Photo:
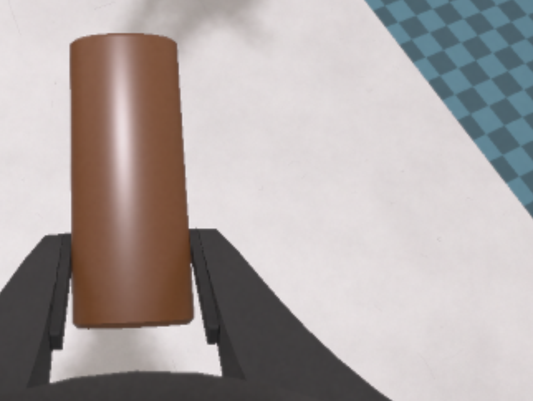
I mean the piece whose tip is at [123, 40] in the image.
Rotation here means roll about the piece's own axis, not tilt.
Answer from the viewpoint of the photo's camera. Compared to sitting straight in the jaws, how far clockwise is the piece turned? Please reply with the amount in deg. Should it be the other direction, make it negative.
+5
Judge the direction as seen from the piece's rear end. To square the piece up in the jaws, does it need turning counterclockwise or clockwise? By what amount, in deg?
Counterclockwise, 5 degrees
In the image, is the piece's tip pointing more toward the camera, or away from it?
Away
